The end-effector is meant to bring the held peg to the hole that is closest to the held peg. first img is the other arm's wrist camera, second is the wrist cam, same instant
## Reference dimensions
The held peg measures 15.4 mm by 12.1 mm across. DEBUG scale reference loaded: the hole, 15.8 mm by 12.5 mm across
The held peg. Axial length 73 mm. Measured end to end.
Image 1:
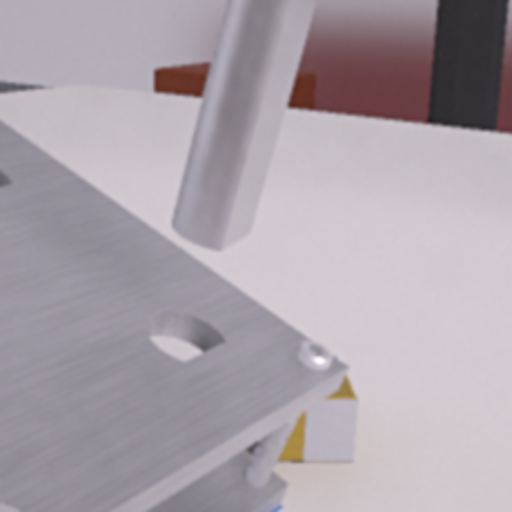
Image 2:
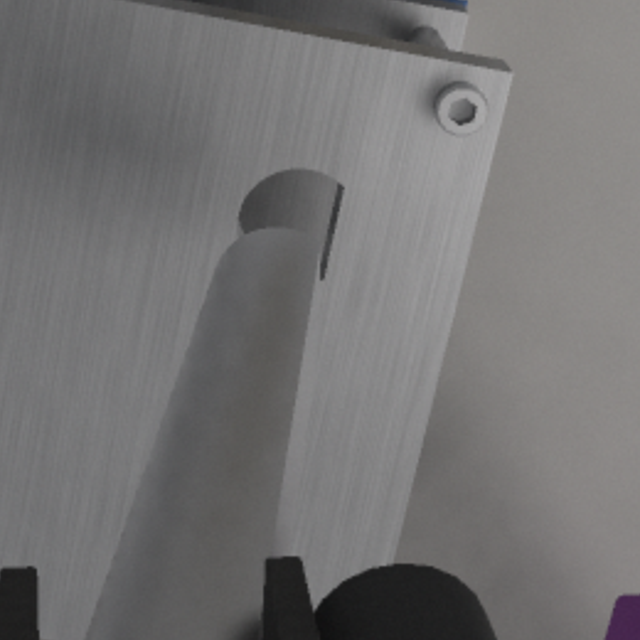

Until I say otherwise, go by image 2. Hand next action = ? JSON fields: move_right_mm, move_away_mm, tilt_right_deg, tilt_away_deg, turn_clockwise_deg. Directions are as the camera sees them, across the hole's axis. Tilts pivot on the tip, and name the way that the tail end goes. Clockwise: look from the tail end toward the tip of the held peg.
{"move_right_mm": 2.9, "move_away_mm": 1.3, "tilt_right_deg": 7, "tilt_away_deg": 2, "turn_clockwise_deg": 10}

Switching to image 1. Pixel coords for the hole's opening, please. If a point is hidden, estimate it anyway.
(187, 337)

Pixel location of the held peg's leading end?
(214, 232)

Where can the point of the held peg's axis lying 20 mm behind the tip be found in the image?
(243, 125)

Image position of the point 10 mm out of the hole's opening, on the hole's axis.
(205, 292)

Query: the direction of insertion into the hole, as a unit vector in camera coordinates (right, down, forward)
[-0.34, 0.84, 0.43]

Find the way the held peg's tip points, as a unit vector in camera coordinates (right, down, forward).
[-0.24, 0.90, 0.37]

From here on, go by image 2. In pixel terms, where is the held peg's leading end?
(280, 292)

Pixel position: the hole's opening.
(299, 227)

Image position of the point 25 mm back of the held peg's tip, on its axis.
(254, 409)

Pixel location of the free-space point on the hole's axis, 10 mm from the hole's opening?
(302, 261)

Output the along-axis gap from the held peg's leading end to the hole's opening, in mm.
20.5

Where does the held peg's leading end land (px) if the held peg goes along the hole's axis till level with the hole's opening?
(275, 219)

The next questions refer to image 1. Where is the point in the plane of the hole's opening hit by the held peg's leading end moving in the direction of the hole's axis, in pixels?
(175, 326)
